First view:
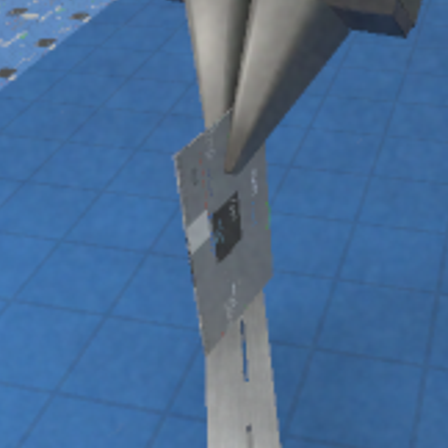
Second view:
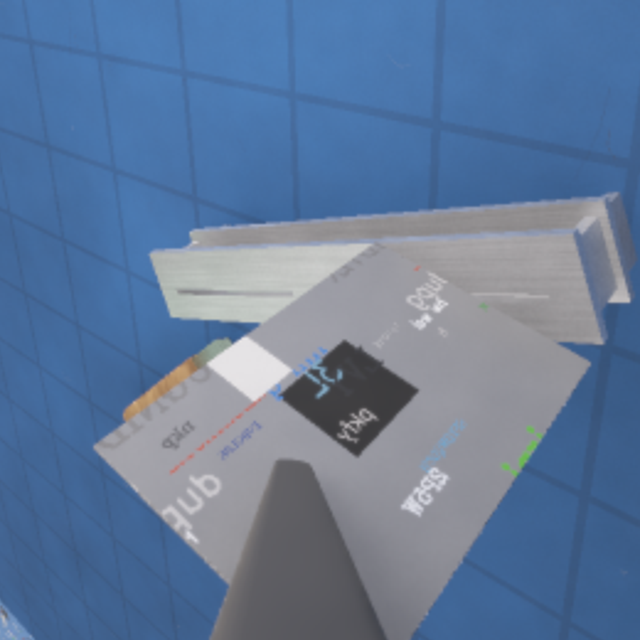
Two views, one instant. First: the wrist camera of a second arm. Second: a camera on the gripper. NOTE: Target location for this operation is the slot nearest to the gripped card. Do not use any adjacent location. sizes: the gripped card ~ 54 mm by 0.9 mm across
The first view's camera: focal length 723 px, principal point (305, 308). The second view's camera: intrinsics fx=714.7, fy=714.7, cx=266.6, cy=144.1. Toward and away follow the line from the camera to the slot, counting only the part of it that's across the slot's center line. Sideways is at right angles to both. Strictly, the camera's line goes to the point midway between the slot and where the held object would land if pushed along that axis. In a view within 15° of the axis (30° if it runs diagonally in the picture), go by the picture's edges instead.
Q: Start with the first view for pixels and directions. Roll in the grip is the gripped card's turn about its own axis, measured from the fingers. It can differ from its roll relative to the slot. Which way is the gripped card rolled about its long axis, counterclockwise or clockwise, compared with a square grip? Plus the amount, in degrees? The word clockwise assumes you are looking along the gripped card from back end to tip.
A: 0°
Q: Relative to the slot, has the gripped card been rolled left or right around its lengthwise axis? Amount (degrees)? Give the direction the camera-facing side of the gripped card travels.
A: 33° left
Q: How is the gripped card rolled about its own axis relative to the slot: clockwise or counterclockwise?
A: Clockwise
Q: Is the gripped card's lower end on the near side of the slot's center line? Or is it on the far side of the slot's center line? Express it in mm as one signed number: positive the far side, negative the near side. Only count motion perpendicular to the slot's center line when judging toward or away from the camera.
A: +9.7
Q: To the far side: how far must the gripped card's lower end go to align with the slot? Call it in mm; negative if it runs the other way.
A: -9.7
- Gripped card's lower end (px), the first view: (240, 314)
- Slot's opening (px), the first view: (242, 330)
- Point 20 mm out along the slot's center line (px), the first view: (238, 291)
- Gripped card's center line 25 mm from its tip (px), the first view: (235, 265)
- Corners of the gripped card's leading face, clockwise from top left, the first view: (269, 277), (271, 278), (208, 355), (206, 354)
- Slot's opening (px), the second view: (438, 297)
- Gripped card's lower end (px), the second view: (474, 297)
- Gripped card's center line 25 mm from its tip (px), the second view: (419, 352)
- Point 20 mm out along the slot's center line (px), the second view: (393, 337)
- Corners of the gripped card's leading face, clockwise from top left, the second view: (381, 243), (585, 358), (583, 361), (380, 246)
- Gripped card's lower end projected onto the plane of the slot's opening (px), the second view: (474, 297)
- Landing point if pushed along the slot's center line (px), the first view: (240, 314)
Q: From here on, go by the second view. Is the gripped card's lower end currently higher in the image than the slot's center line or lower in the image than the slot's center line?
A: Lower
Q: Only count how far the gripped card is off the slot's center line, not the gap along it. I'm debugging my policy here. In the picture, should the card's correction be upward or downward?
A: Upward
